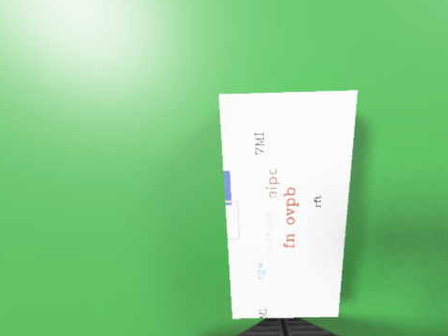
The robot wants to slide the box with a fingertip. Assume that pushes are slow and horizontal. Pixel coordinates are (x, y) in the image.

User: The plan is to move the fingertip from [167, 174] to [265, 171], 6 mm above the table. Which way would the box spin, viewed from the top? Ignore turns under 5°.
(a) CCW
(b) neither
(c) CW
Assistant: c
